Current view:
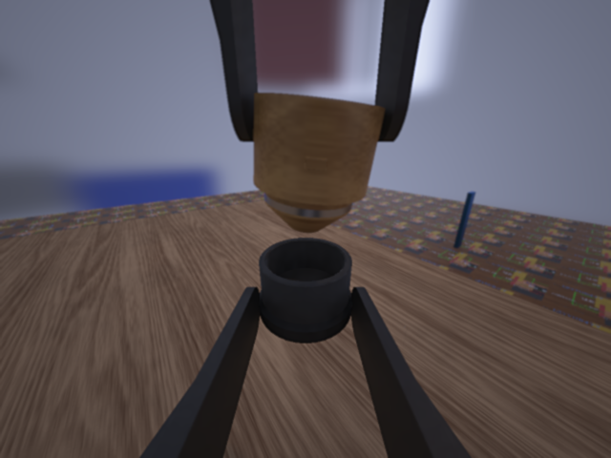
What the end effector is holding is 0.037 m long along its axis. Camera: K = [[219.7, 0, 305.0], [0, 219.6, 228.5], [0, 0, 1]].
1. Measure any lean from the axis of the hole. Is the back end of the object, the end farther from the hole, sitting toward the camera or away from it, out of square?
Toward the camera
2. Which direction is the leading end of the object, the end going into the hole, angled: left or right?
left
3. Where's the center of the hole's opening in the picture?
[305, 256]
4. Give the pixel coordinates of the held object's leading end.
[305, 225]
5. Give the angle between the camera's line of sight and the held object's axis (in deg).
64°
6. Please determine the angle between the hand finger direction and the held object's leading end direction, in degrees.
8°
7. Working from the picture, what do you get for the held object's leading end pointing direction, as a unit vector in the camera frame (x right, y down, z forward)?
[-0.10, 0.88, 0.45]
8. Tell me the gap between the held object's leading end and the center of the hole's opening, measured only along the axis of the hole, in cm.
1.26 cm
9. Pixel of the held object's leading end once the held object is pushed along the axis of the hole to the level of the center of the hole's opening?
[305, 256]
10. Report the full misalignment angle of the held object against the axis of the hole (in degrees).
7°
